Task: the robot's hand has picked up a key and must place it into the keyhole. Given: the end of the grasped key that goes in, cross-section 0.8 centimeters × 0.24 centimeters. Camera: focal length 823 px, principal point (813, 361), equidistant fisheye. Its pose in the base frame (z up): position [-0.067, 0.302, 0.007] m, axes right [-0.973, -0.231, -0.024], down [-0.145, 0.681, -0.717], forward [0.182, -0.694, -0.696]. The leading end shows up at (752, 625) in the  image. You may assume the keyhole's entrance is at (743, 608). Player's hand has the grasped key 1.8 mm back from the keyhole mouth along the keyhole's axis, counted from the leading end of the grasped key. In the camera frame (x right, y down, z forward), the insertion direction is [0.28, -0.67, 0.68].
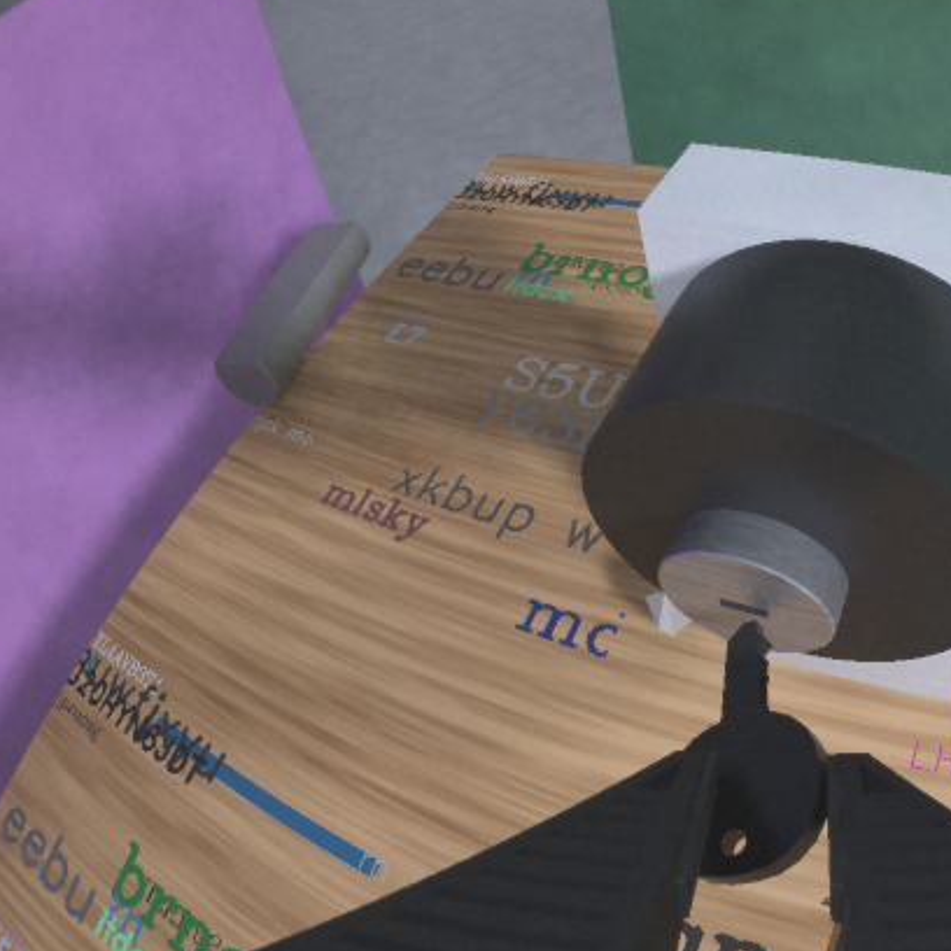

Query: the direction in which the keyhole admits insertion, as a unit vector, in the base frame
[-0.05, -1.00, 0.00]

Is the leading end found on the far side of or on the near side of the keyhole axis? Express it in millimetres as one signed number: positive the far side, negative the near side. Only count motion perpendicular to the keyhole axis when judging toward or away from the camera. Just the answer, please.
1.3
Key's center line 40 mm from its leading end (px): (739, 850)
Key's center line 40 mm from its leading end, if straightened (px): (667, 849)

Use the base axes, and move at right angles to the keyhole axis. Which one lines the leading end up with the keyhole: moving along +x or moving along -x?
+x

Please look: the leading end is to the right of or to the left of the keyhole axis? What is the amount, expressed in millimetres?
Right, 2.4 mm
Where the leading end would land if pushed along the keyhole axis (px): (756, 616)
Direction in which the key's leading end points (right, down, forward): [0.00, -0.57, 0.82]

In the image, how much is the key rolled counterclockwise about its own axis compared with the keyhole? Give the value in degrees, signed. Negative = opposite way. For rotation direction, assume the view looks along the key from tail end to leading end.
28

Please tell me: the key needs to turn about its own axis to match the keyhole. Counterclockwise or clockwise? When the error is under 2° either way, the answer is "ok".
Clockwise
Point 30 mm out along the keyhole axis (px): (679, 772)
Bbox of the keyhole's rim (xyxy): [719, 597, 768, 618]

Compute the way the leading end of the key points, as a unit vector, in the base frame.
[0.23, -0.96, -0.17]

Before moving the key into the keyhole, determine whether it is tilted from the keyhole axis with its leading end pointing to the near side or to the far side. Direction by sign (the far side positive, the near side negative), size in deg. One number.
14

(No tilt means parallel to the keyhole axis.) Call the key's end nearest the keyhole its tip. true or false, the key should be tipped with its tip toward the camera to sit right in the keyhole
true

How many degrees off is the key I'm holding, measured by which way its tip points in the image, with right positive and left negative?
-13°

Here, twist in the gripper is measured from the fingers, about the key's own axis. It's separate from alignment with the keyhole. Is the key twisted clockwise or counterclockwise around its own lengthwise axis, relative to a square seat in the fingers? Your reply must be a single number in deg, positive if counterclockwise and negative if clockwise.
28
